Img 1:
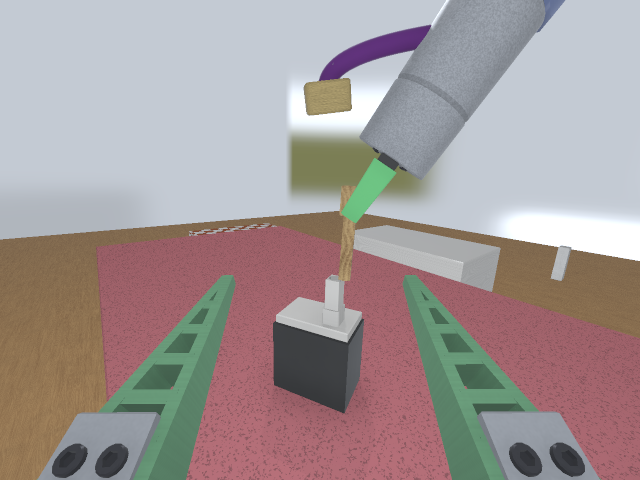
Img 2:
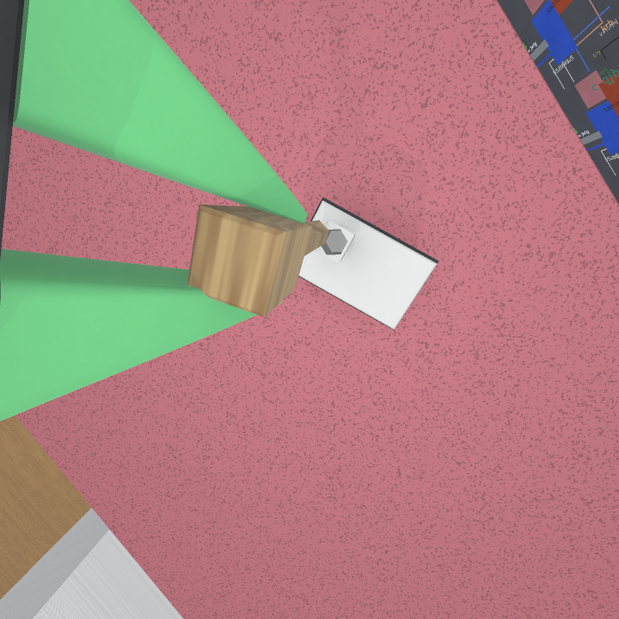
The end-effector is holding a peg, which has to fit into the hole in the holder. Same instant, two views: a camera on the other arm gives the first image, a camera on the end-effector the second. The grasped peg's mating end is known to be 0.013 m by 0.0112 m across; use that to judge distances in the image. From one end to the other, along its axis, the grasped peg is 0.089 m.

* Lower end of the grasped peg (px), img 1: (344, 279)
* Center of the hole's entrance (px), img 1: (335, 278)
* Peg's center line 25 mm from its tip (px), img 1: (346, 254)
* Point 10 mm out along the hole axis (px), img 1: (335, 268)
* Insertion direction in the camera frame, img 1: [-0.03, 0.97, 0.24]
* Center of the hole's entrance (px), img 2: (333, 242)
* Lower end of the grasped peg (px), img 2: (315, 233)
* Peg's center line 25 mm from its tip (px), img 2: (303, 237)
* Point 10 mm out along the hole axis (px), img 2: (331, 242)
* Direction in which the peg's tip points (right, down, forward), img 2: [0.20, -0.27, 0.94]
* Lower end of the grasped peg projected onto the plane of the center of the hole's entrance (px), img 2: (315, 233)
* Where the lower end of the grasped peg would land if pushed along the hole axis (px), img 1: (344, 279)
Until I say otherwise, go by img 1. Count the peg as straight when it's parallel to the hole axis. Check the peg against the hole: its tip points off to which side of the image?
Left
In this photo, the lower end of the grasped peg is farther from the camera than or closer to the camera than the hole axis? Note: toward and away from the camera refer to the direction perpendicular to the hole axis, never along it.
Closer
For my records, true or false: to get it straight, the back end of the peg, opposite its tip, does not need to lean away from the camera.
True
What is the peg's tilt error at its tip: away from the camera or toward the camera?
The tip is off by 5° toward the camera.
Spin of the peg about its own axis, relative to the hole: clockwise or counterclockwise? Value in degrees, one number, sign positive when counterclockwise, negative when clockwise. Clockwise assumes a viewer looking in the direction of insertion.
12
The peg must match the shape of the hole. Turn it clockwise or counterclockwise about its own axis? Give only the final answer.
Clockwise
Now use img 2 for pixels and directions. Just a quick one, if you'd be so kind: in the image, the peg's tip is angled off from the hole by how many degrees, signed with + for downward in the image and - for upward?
-5°
